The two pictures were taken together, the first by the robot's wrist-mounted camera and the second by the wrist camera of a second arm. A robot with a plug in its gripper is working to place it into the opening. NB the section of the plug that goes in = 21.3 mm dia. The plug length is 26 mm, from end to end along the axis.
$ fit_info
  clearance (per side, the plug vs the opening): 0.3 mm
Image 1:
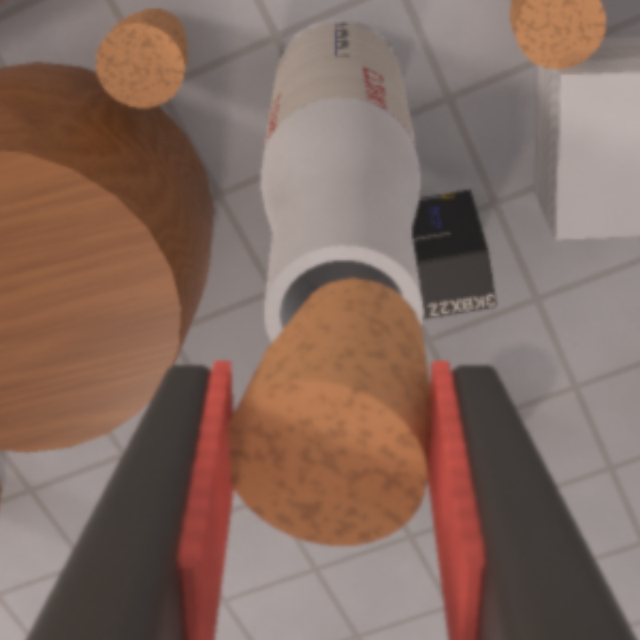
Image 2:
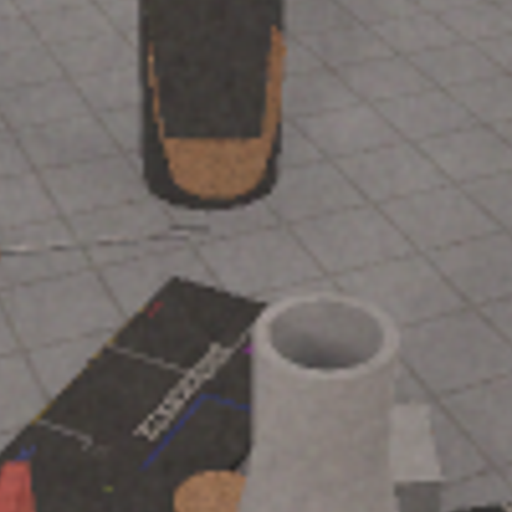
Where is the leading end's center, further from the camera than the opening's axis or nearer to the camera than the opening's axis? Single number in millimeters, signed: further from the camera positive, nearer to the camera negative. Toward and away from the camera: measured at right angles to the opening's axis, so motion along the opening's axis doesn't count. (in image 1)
-20
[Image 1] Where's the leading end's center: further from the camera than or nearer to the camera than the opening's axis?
Nearer
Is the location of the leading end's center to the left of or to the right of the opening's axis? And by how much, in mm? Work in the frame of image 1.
Right, 2 mm
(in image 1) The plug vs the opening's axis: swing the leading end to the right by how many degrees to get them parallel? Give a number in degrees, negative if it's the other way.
-11
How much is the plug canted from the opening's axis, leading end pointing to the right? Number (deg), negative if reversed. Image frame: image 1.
11
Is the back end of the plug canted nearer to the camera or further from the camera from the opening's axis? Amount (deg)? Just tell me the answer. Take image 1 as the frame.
0 degrees
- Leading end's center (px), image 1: (360, 333)
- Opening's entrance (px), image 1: (343, 315)
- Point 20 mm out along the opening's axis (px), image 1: (345, 387)
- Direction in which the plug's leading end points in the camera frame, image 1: [0.18, -0.40, 0.90]
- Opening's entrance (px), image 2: (325, 334)
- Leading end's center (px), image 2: (217, 166)
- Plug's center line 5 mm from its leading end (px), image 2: (217, 144)
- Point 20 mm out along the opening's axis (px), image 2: (329, 245)
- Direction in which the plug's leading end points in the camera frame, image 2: [-0.04, 0.76, 0.65]
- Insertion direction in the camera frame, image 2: [-0.03, 0.87, 0.50]
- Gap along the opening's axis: 35 mm
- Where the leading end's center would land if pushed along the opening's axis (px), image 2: (218, 327)
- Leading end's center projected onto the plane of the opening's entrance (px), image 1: (354, 210)
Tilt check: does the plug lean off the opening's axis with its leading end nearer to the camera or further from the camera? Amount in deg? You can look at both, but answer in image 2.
Further, 11 degrees
